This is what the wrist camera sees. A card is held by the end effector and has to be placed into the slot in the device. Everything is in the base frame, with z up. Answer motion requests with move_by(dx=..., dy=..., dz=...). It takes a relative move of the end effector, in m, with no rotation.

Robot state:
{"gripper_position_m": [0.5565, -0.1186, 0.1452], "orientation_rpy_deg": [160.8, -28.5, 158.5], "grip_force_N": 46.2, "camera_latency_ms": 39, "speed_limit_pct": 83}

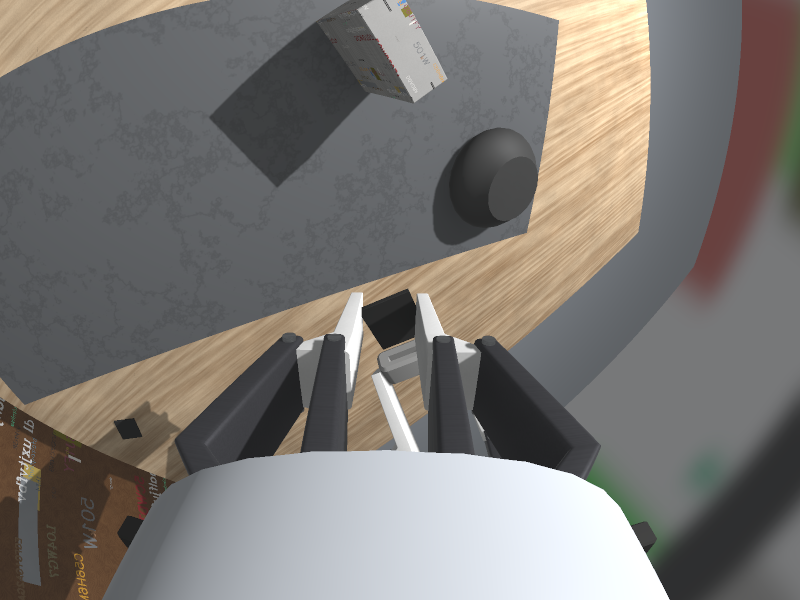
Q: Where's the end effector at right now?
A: [0.5565, -0.1186, 0.1452]
